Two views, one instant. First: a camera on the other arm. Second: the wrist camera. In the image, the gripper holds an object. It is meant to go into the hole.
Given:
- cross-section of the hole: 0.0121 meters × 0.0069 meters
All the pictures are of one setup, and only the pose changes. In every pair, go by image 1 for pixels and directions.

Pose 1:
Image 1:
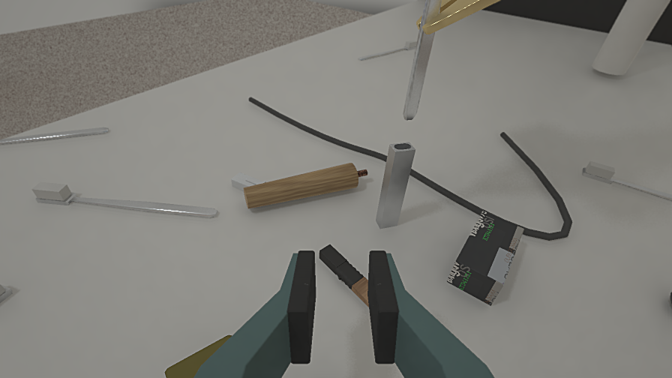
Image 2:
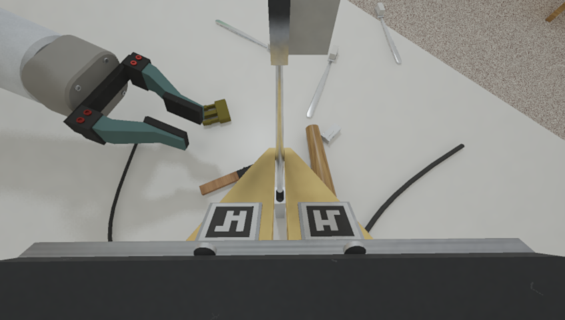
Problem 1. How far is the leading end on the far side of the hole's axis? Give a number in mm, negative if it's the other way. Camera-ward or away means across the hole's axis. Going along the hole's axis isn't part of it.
0.0
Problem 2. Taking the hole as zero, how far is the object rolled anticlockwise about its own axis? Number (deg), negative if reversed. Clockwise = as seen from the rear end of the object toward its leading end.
0
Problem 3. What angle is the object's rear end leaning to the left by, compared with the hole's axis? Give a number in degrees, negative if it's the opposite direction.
0
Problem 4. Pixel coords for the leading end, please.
x=408, y=119

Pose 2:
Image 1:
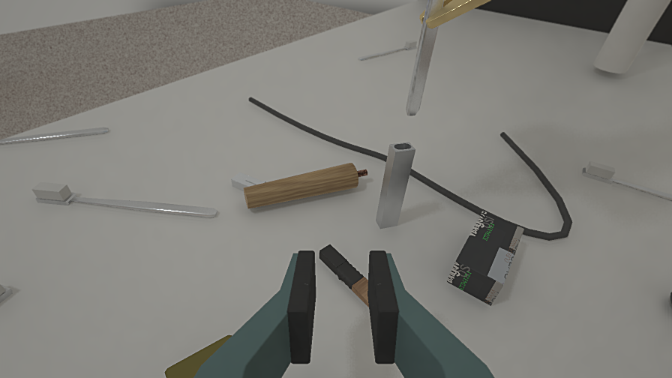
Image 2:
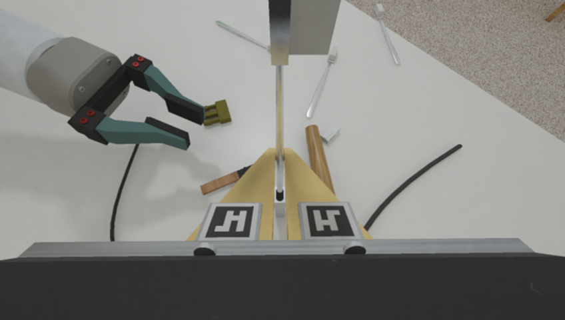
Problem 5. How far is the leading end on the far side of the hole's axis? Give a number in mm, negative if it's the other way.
0.7
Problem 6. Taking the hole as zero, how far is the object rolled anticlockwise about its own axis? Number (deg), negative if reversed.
0
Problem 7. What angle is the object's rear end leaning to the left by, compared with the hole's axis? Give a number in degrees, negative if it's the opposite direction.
0
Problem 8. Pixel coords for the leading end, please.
x=411, y=114

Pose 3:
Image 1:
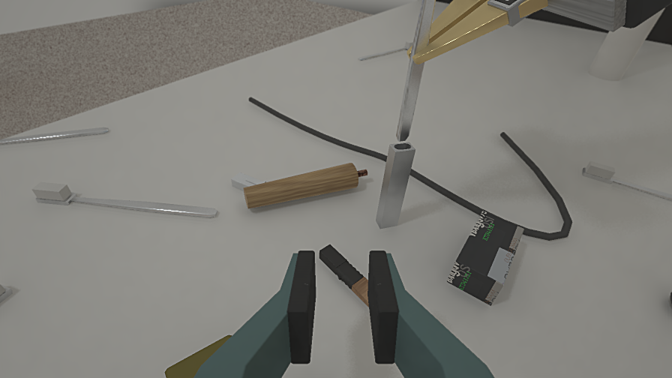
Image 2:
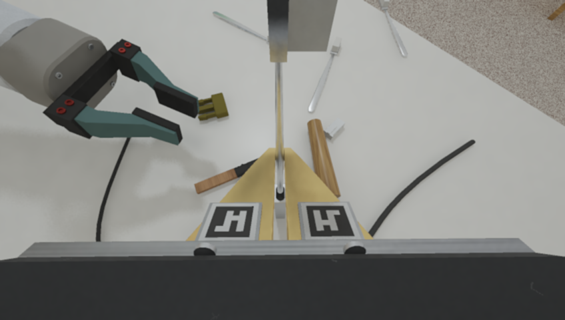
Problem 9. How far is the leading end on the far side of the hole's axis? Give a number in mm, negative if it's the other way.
-1.0
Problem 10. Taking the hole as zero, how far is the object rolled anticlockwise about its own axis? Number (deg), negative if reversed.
0
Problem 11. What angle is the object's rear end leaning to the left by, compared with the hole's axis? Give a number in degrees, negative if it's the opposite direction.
1
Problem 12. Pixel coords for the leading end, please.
x=401, y=140

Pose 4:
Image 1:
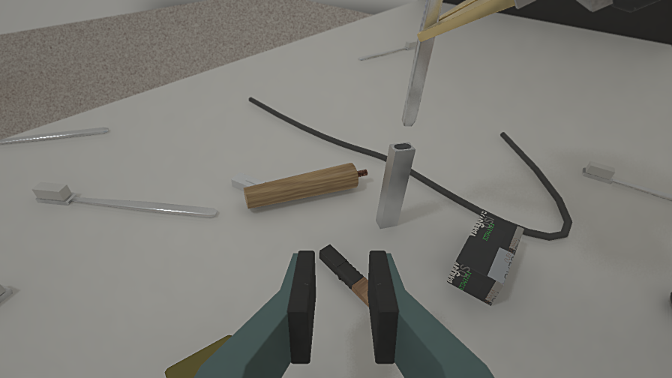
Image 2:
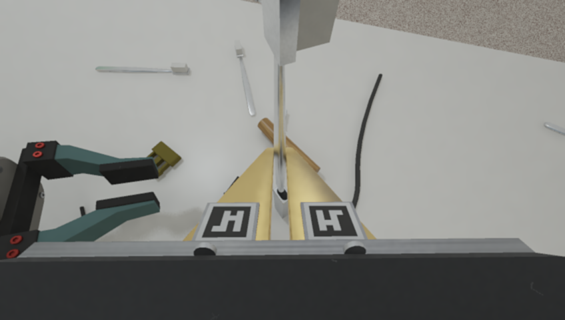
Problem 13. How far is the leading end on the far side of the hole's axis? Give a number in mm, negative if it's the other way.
-2.3
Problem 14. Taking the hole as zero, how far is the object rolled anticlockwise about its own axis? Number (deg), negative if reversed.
-13
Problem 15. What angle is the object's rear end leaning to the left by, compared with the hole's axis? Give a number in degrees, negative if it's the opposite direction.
0
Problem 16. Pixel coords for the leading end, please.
x=407, y=125

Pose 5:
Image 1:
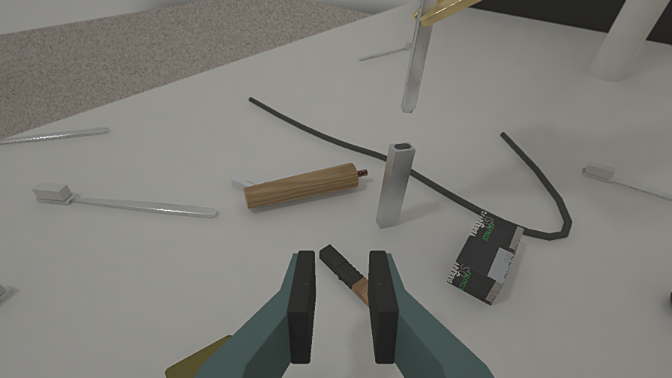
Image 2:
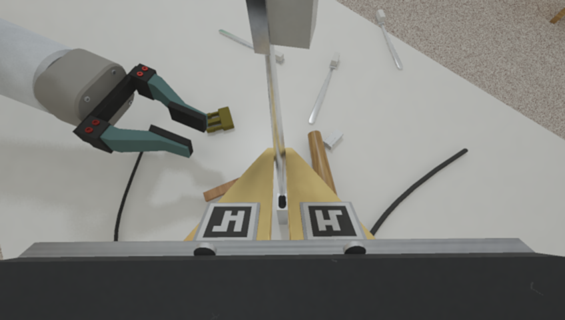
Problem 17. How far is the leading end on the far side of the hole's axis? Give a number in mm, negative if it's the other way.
0.3
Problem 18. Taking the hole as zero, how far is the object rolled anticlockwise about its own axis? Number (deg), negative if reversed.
-14
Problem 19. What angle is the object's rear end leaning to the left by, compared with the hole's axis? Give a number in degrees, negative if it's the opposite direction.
1
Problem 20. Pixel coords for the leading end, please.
x=407, y=112
